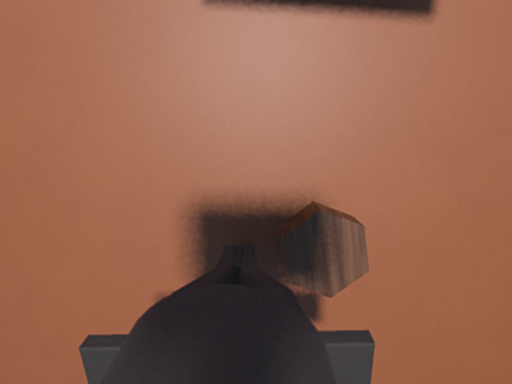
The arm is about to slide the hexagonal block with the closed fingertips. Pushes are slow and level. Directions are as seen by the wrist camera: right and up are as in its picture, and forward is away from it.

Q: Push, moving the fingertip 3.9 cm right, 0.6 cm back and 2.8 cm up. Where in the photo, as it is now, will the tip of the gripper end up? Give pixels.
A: [320, 208]

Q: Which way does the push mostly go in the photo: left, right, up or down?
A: right

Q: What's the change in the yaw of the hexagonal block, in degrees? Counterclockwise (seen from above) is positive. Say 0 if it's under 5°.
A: -43

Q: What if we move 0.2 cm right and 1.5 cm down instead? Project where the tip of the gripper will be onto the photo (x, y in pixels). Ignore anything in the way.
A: [243, 292]

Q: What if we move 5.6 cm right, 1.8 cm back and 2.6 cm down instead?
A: [364, 331]

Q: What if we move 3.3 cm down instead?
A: [240, 326]
